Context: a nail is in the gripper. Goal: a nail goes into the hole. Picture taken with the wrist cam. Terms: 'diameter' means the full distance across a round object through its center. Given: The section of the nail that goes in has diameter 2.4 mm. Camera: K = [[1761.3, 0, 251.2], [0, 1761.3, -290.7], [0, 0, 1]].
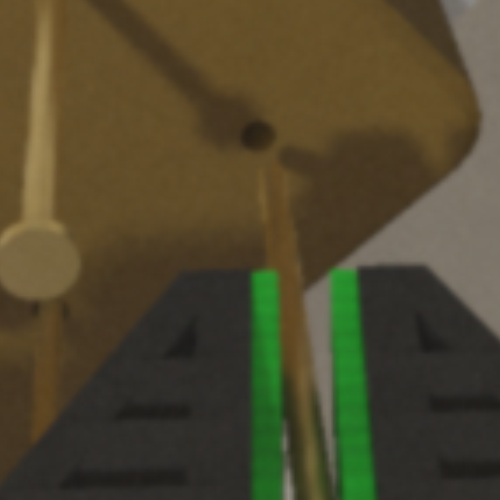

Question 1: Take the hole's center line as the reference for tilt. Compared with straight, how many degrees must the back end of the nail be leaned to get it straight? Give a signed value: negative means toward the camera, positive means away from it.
+14°
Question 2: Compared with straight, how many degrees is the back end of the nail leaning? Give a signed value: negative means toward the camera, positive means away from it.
-14°
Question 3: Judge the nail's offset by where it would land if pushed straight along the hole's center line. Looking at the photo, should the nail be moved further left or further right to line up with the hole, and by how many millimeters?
Further left, 0.7 mm
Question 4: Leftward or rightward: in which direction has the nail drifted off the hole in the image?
Rightward
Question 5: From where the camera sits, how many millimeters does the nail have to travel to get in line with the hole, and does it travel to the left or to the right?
0.7 mm, to the left
